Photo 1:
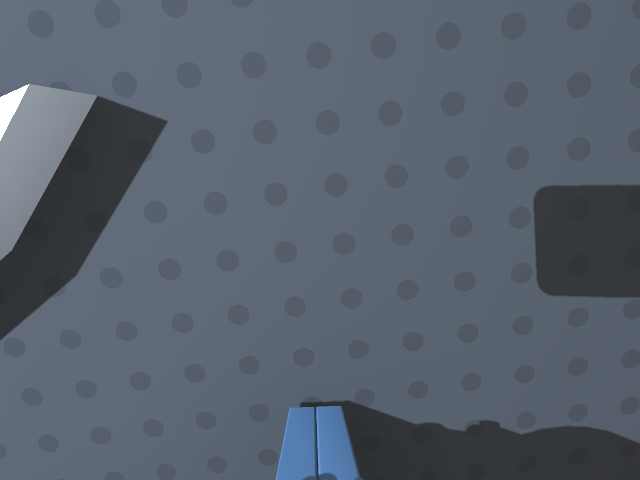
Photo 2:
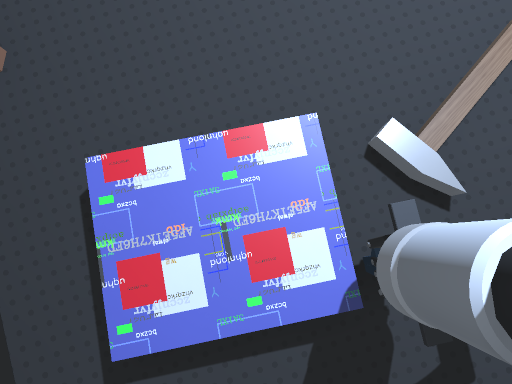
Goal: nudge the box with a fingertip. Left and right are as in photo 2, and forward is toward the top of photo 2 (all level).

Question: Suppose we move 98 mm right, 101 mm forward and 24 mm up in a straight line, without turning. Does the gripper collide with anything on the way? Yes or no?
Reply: Yes
